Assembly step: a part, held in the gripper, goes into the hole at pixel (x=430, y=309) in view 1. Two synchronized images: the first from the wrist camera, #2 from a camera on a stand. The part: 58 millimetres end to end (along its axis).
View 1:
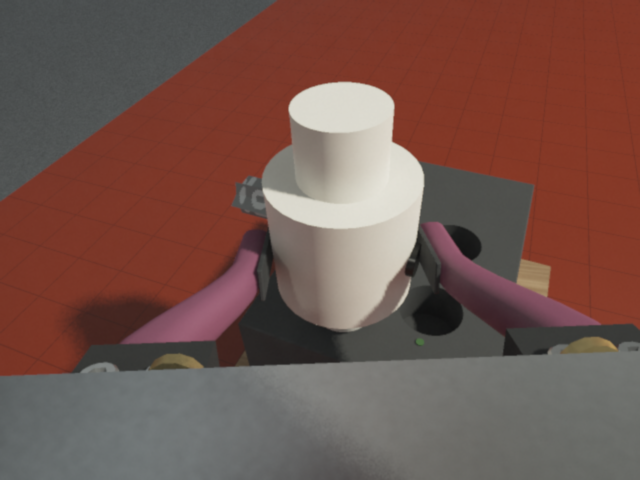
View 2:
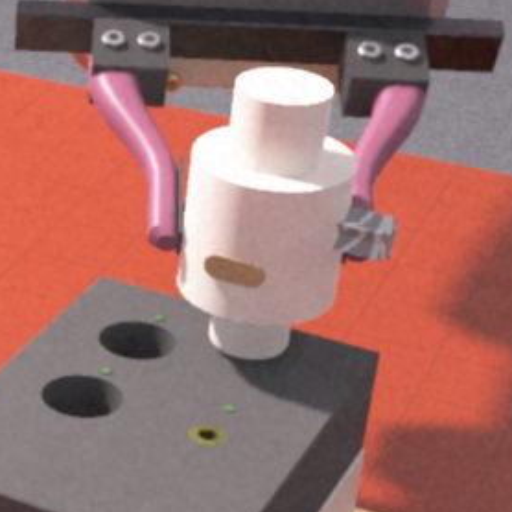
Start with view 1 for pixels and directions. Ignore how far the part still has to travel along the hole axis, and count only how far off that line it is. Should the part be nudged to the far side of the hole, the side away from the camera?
Yes
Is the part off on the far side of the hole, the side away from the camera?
No
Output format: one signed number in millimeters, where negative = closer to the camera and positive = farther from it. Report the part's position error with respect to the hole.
-4
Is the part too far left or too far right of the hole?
left
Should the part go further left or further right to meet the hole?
right
